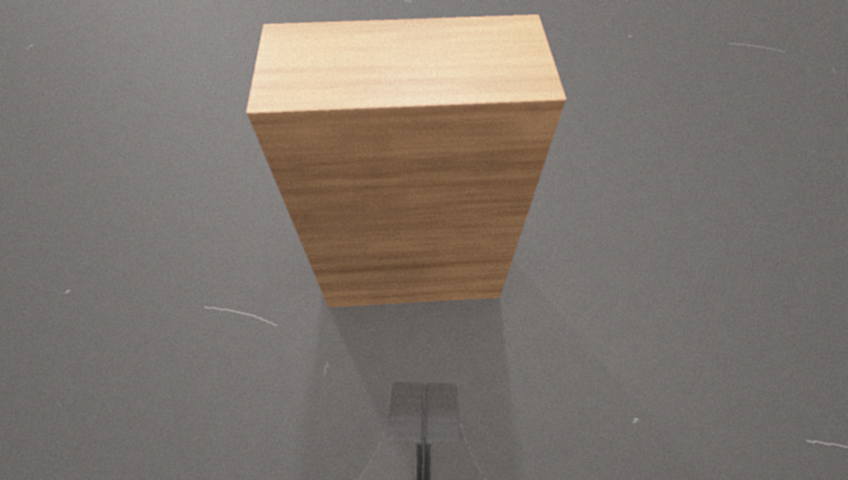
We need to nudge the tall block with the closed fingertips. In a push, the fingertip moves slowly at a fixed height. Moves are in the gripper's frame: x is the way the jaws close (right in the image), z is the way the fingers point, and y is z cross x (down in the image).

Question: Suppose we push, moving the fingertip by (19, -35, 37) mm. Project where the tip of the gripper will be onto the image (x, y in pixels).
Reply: (496, 215)

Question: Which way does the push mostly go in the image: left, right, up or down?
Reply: up

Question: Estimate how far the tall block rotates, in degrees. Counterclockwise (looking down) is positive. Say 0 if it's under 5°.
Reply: 39
